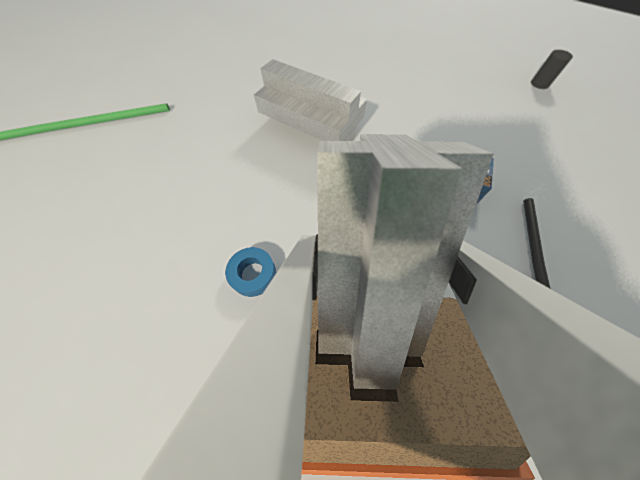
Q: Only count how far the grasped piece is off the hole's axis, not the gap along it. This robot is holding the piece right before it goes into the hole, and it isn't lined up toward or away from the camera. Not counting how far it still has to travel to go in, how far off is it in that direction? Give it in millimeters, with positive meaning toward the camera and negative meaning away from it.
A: -1.3 mm
